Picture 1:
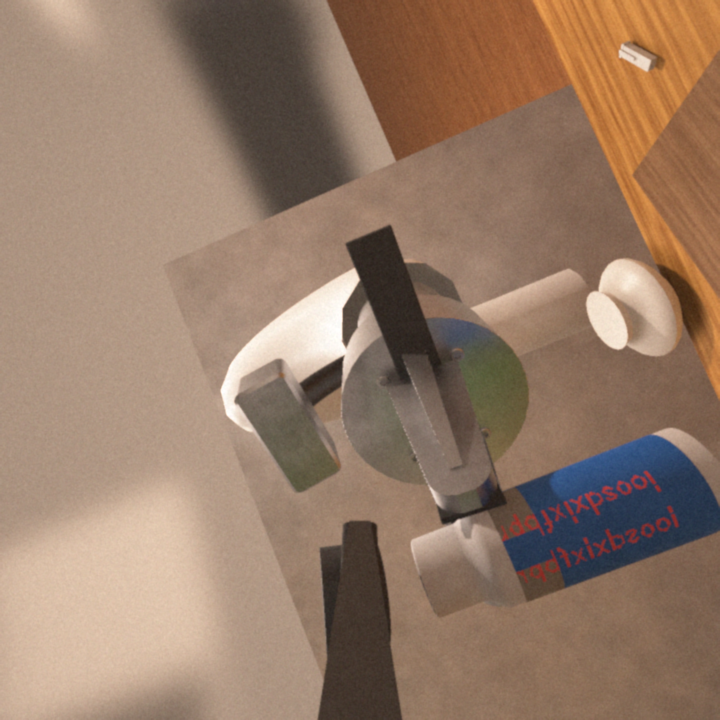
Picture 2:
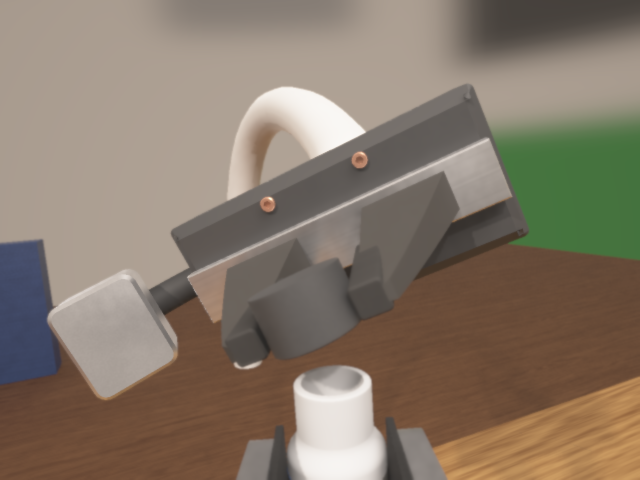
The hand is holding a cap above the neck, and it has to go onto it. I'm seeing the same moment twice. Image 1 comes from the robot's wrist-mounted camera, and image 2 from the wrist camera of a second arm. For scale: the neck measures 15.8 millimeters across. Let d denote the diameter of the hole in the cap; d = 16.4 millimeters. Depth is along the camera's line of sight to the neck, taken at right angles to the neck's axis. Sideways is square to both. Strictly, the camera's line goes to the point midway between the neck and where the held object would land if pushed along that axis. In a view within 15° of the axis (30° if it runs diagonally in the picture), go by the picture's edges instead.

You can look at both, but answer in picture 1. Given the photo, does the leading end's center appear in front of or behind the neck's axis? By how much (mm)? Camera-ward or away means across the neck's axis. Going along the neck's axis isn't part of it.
in front, 2.1 mm
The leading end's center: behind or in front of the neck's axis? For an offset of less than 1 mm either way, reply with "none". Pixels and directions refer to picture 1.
in front
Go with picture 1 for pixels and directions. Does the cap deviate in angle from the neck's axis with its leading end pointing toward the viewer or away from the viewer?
away
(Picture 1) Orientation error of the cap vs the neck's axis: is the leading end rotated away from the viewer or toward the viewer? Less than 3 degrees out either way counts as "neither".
away
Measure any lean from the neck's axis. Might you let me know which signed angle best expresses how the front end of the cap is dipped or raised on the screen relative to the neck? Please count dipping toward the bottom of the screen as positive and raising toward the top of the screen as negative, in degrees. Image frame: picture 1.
+11°
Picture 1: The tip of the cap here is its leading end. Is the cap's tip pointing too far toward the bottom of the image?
Yes
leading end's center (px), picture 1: (381,591)
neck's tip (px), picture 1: (424,577)
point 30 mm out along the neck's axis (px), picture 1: (299,624)
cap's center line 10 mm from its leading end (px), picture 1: (335,597)
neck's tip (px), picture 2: (332,380)
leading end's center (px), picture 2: (319,334)
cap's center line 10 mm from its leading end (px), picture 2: (298,290)
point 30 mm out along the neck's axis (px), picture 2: (322,235)
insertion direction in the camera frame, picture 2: [0.06, 0.99, 0.14]
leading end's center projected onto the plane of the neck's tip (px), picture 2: (322,379)
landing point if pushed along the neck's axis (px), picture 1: (422,575)
